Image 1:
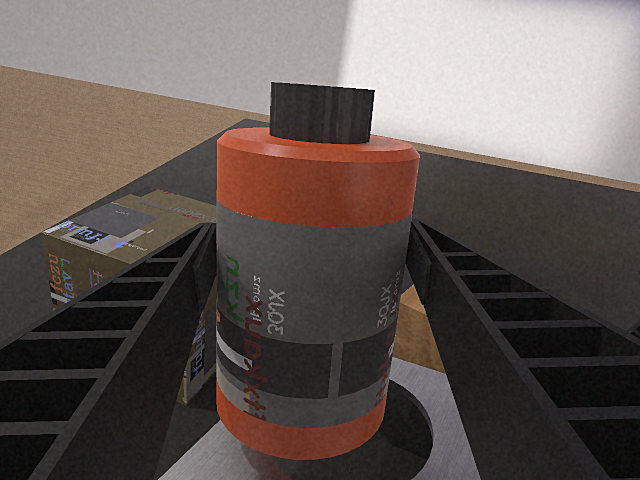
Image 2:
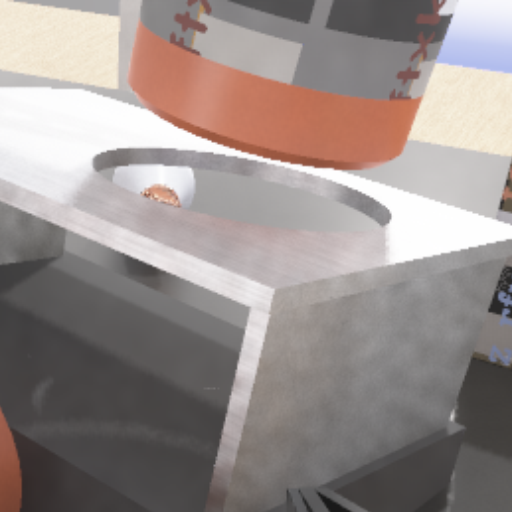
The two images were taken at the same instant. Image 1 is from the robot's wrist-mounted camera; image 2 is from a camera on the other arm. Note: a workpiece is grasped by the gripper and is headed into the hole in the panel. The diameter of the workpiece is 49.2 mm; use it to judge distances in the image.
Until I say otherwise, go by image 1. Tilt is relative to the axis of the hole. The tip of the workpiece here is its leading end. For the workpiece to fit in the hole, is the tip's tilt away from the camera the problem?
No
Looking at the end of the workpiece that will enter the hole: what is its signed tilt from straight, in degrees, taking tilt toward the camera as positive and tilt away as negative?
4°
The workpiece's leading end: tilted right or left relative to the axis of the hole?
left
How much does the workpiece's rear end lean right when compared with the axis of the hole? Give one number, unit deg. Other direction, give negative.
5
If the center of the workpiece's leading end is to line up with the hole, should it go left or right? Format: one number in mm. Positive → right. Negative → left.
14.2
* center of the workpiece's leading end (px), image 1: (301, 401)
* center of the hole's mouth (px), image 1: (348, 423)
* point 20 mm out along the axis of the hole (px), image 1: (349, 369)
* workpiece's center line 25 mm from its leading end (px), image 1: (306, 327)
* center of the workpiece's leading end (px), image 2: (262, 121)
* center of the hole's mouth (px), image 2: (241, 185)
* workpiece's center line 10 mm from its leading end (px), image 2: (279, 60)
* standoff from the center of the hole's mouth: 8.4 mm
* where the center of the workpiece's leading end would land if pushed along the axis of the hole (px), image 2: (252, 170)
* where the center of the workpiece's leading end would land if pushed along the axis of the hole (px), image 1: (301, 423)
